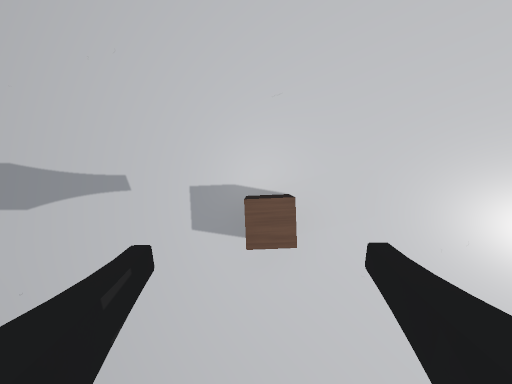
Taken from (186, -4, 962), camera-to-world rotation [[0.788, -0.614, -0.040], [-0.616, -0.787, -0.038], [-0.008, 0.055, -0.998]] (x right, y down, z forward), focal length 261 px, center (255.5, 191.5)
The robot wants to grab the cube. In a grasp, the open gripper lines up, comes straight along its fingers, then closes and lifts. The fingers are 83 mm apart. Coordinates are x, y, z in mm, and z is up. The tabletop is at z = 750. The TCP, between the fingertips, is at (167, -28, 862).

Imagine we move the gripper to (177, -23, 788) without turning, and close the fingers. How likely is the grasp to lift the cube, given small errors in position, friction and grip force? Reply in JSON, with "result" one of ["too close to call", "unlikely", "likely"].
{"result": "too close to call"}

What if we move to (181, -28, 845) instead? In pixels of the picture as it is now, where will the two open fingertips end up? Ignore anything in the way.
(192, 226) and (375, 224)

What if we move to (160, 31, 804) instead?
(121, 158) and (258, 156)
